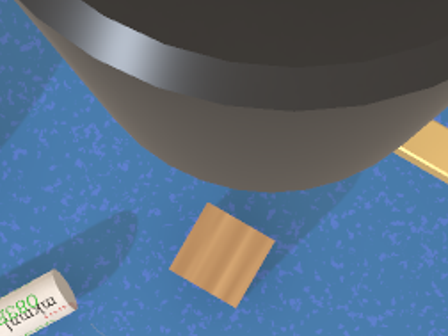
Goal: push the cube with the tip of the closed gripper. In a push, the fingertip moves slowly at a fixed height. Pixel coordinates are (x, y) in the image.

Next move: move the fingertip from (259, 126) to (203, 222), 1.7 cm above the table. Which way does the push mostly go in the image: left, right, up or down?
down

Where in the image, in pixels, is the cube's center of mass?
(223, 256)

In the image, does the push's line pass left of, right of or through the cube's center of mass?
Left of it

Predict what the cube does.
It slides, and turns counterclockwise by about 20° (seen from above).
